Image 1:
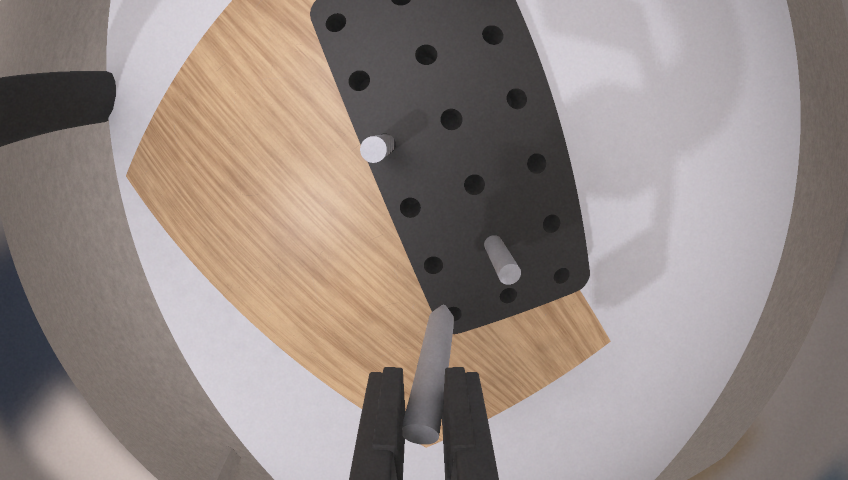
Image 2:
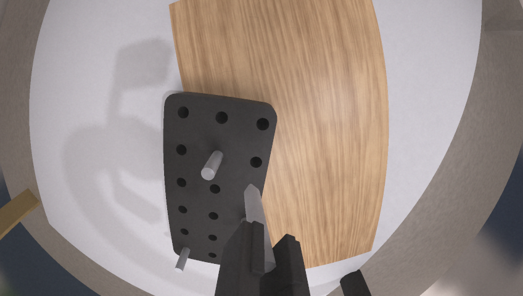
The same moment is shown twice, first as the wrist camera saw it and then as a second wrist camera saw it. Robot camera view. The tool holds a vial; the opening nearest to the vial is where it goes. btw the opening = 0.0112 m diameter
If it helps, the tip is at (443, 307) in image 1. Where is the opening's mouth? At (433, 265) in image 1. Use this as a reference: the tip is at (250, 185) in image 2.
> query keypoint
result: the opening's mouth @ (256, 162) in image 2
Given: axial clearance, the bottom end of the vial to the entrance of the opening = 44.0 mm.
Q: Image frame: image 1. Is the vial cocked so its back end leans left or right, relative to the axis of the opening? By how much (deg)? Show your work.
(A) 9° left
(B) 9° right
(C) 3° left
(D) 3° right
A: Tip at (443, 307)
50 mm back along its center line: (428, 392)
If it were straight, that would be at (451, 393)
The difference has a component of 23.6 px left
At about 3.21 px/mm, that's 23.6 / 3.21 = 7.4 mm
Its back end leans asin(7.4 / 50) = 9° that way, so its tip points right
Answer: A

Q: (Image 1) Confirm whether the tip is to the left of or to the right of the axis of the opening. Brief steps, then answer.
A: Tip at (443, 307), opening at (433, 265)
Gap along the axis ≈ 44.0 mm
Pushed straight in, it lands at (439, 264)
Its miss has a component of 5.8 px right
Scale that way ≈ 1.75 px/mm
Offset = 5.8 / 1.75 = 3.3 mm
Answer: right

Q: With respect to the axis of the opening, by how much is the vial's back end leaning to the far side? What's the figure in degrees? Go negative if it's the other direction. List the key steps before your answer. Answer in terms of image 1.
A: If it were straight, the vial would be seen about 34° from end-on
It's seen about 34° from end-on
Its back end leans 34 - 34 = 0°
Answer: 0
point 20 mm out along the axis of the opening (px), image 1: (434, 282)
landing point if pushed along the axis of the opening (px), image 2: (252, 161)
